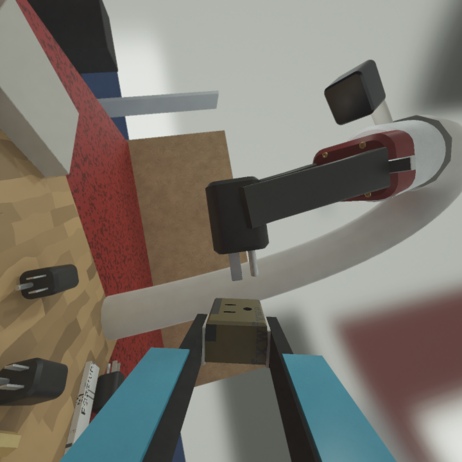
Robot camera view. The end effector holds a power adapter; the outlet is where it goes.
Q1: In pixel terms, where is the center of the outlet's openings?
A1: (238, 308)

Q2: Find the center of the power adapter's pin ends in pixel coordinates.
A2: (245, 277)

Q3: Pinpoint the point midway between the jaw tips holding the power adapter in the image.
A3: (227, 208)

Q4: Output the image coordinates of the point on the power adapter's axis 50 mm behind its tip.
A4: (234, 197)

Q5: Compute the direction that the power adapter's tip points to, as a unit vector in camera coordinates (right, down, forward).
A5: [0.14, 0.99, 0.00]

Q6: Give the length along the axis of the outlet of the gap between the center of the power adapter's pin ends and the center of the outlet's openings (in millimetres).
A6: 20 mm

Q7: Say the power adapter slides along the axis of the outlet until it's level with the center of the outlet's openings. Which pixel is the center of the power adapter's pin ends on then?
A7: (244, 308)

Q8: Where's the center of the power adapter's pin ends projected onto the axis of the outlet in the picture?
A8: (239, 277)

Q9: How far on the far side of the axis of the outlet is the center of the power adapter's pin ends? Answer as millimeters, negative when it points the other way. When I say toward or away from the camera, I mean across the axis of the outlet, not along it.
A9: 1

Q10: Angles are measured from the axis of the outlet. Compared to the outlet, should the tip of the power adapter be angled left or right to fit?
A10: Left.

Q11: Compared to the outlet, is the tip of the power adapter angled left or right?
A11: Right.

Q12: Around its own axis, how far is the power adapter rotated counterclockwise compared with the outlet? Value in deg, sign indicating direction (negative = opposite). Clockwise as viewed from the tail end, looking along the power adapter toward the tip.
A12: 0

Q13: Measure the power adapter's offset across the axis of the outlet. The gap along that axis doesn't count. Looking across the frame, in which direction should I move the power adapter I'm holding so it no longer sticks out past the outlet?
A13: To the left.

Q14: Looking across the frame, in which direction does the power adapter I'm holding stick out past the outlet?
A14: To the right.
